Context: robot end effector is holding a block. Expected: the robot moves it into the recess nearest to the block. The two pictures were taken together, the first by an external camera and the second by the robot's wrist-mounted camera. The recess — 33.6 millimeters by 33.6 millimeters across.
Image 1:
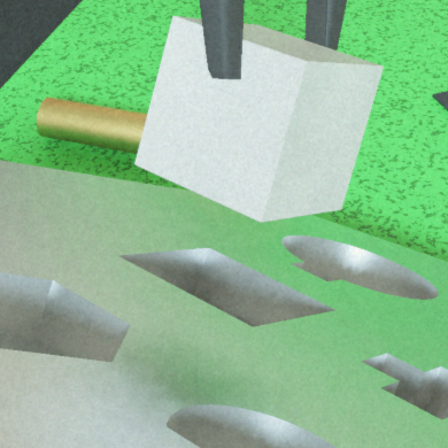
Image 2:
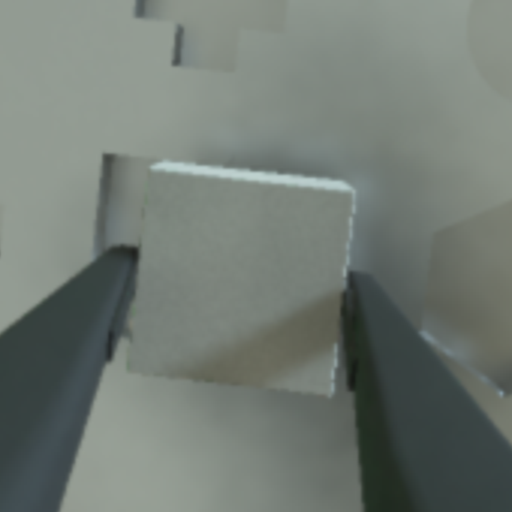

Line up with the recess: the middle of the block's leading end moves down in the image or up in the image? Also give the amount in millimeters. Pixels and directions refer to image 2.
Down, 1 mm
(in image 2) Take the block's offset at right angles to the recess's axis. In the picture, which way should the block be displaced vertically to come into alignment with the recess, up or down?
Down
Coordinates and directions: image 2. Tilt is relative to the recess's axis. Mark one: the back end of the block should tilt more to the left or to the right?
left
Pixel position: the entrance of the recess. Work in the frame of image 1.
(228, 283)
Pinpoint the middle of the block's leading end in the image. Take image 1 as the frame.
(239, 187)
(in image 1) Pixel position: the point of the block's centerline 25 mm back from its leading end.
(274, 62)
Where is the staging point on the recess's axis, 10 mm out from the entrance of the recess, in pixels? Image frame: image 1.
(243, 237)
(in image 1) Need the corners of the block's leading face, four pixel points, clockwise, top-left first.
(134, 164), (221, 158), (341, 210), (261, 222)
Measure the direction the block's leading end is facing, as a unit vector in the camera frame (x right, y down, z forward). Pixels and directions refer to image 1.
[-0.24, 0.95, 0.18]
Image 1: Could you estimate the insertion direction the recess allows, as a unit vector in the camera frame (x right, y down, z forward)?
[-0.28, 0.95, 0.13]
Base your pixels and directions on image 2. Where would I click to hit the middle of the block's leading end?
(242, 259)
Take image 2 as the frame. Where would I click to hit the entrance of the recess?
(183, 254)
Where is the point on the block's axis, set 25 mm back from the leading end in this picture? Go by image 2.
(240, 278)
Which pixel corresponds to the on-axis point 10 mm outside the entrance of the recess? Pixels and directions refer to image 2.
(176, 259)
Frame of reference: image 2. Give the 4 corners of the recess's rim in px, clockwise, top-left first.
(102, 152), (284, 173), (263, 356), (83, 332)
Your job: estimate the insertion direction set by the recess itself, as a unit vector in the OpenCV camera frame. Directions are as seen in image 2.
[0.10, -0.04, 0.99]
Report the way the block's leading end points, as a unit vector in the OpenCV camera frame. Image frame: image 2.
[0.04, -0.05, 1.00]
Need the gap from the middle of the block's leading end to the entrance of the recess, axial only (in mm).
22 mm
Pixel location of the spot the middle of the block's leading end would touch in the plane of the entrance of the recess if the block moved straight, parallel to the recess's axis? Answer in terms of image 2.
(251, 247)
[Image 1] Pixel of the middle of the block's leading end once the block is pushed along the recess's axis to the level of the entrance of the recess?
(206, 293)
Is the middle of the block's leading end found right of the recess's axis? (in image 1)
No
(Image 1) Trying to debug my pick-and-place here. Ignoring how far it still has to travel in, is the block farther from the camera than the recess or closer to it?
Closer
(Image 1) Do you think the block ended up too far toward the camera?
Yes
